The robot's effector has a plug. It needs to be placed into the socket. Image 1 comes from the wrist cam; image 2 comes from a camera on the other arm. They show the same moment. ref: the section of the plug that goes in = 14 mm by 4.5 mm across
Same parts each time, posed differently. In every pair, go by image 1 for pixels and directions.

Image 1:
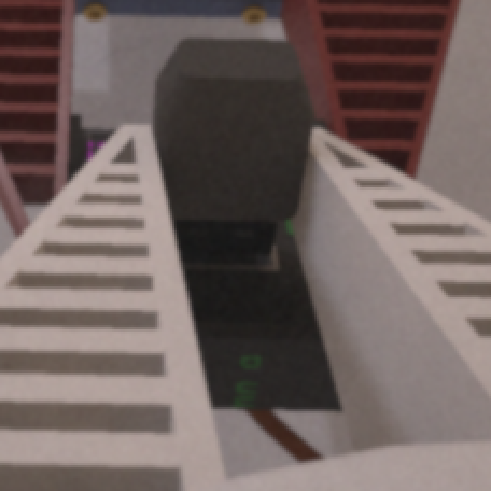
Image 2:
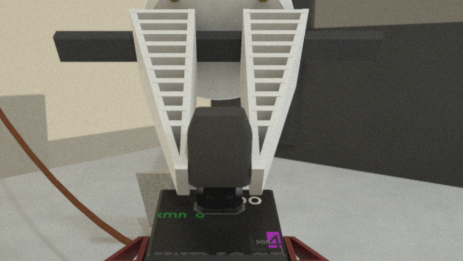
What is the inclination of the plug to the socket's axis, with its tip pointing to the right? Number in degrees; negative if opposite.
0

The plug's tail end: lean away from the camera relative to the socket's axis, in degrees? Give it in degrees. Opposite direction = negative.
0

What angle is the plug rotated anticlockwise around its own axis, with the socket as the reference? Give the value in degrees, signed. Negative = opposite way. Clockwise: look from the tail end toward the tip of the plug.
0

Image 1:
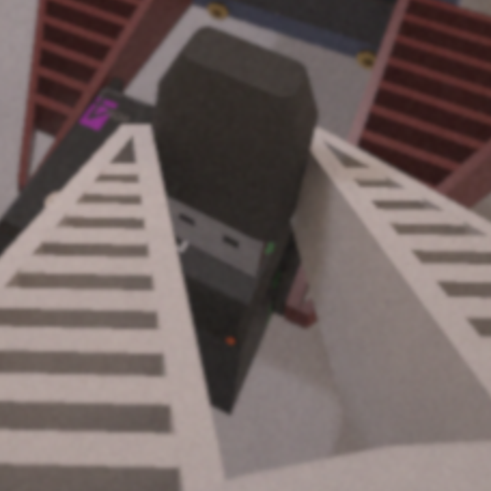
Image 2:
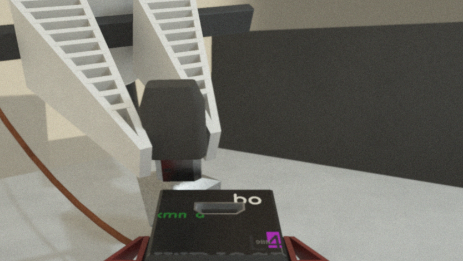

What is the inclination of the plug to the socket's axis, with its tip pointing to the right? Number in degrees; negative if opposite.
-2

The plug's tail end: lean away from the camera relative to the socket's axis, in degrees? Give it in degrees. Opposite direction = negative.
0

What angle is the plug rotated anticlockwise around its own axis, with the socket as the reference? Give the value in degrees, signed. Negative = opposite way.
-2

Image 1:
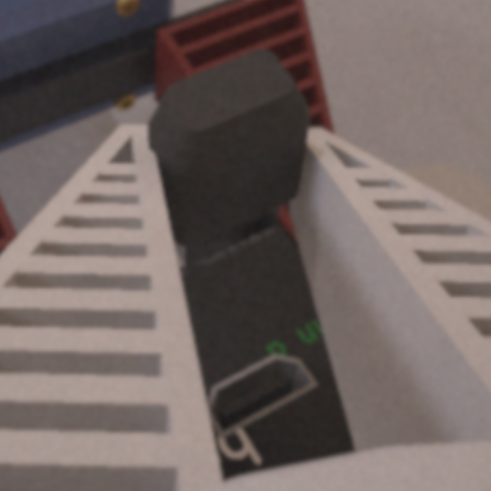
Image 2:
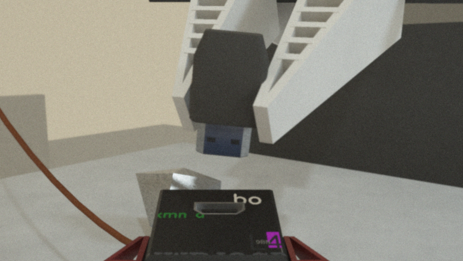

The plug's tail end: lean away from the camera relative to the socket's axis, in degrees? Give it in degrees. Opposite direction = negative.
-9

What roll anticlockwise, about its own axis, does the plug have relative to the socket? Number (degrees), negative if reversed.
-3

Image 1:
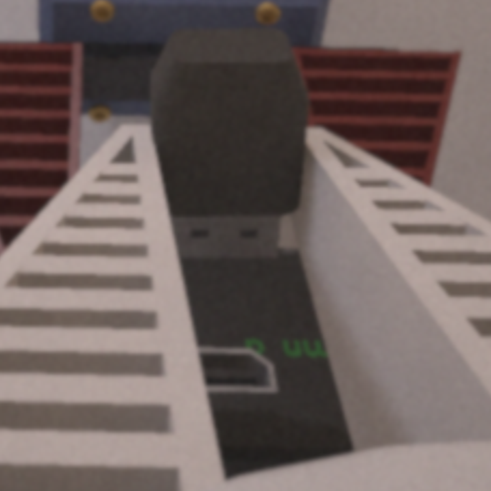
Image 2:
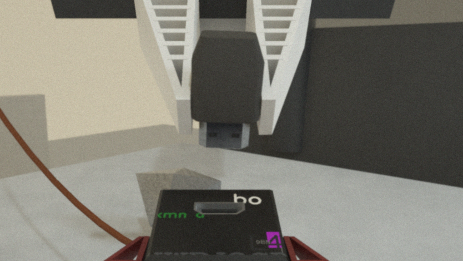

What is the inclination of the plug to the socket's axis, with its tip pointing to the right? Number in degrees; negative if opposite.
+3

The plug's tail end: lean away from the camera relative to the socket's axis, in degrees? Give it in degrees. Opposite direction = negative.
+2

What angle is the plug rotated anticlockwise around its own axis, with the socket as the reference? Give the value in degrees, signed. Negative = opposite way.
0

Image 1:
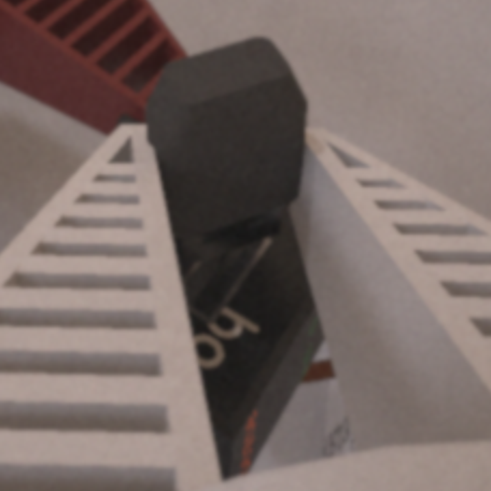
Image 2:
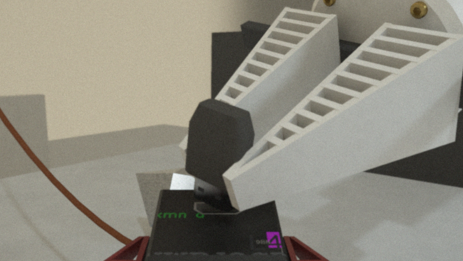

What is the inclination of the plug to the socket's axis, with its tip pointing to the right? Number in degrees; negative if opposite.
+3

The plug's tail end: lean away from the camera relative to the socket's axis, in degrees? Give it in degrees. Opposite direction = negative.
-6

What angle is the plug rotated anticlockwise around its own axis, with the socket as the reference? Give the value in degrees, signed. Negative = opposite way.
-35

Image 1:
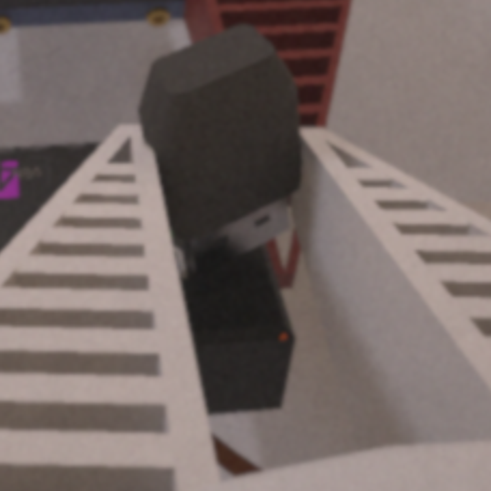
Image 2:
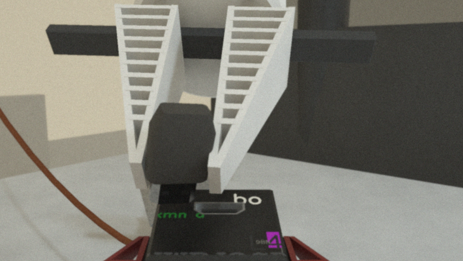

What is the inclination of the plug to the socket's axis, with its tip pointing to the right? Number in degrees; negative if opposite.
+10

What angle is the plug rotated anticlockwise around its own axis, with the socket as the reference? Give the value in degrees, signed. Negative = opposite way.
+18
